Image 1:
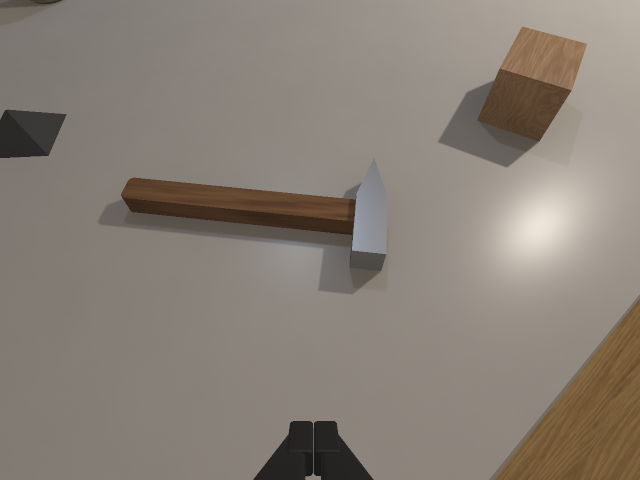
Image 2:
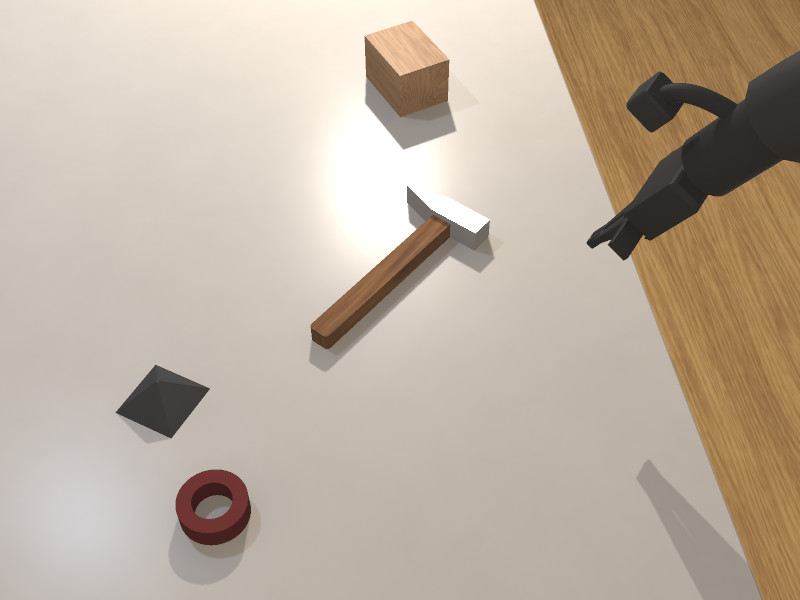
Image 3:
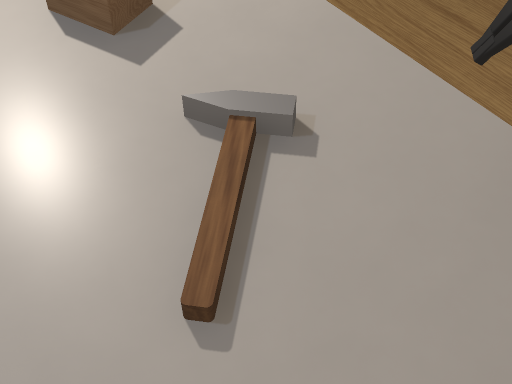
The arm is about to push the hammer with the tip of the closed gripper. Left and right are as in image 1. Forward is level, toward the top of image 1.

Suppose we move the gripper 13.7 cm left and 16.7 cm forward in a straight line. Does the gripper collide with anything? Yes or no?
No
